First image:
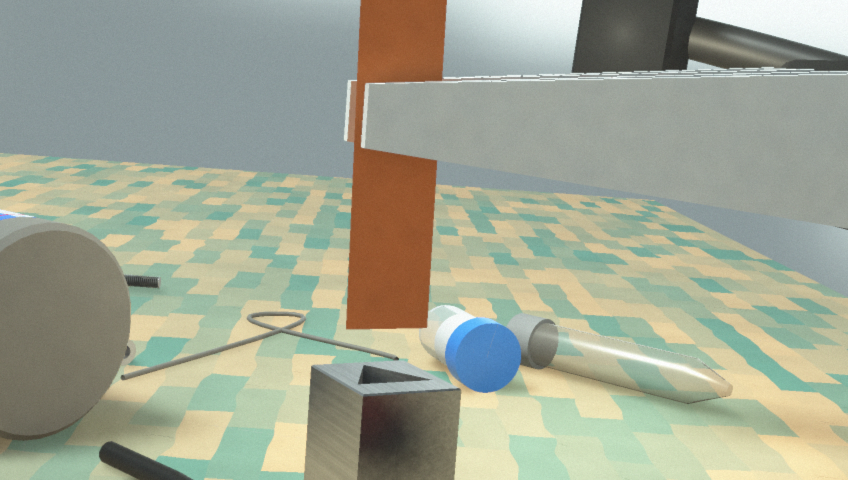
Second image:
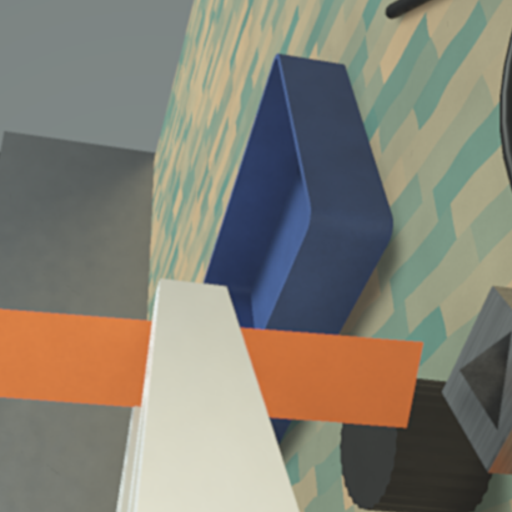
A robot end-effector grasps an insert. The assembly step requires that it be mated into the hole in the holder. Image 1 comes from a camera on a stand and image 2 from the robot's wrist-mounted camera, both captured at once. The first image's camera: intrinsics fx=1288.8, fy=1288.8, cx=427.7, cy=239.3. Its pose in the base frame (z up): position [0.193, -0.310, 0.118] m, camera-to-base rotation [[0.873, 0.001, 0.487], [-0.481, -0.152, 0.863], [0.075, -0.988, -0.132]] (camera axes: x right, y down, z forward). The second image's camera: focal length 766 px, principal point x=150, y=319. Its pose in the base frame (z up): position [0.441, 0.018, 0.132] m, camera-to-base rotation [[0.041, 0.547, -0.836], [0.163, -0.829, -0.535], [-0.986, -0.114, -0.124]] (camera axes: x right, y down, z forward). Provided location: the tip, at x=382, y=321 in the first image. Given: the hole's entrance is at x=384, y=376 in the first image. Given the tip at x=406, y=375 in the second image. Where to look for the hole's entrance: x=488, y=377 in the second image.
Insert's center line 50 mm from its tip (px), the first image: x=393, y=93
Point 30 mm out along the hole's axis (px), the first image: x=394, y=244
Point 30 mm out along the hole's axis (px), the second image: x=340, y=360
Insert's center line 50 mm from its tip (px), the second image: x=156, y=356
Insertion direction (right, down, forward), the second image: [0.99, 0.11, 0.12]
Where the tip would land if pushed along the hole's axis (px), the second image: x=470, y=382
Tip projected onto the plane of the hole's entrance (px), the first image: x=377, y=382
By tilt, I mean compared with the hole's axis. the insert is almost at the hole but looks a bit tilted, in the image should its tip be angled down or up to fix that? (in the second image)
its tip should be angled down.
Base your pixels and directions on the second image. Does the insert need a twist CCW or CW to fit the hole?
It needs a 15° twist CCW.
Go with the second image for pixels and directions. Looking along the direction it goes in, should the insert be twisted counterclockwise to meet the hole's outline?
Yes.
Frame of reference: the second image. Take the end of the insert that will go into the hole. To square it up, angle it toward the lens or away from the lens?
Away from the lens
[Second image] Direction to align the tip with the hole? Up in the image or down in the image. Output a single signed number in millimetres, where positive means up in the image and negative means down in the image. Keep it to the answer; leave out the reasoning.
1.5
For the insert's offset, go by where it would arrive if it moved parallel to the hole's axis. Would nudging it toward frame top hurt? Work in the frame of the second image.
No
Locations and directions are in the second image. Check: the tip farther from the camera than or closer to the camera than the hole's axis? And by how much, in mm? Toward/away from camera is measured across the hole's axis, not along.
Farther, 6.1 mm
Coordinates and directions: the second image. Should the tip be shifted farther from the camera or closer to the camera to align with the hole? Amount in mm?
Closer, 6.1 mm
